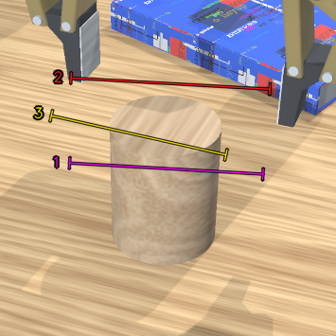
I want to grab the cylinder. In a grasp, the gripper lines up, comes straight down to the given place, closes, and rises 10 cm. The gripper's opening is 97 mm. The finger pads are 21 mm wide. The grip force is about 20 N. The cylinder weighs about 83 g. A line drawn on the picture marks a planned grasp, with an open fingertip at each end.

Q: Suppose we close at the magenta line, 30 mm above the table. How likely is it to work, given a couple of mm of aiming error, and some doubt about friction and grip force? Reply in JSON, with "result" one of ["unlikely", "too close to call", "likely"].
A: {"result": "likely"}
